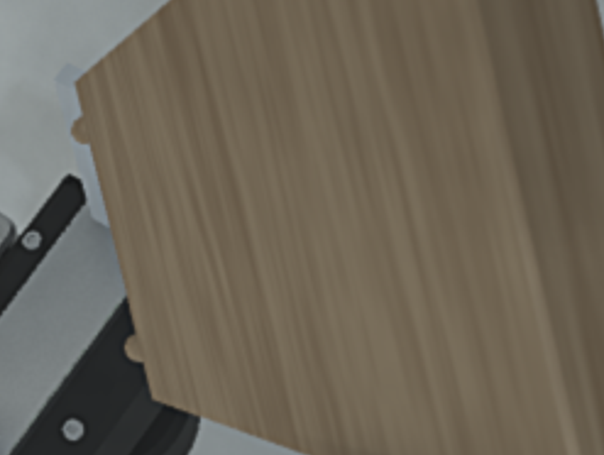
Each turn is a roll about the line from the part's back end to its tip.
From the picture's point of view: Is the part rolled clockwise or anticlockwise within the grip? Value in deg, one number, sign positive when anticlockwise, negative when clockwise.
14
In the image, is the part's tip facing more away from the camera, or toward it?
Away
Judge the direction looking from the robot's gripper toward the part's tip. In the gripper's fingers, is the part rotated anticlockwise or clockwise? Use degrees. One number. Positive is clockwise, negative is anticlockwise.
-14
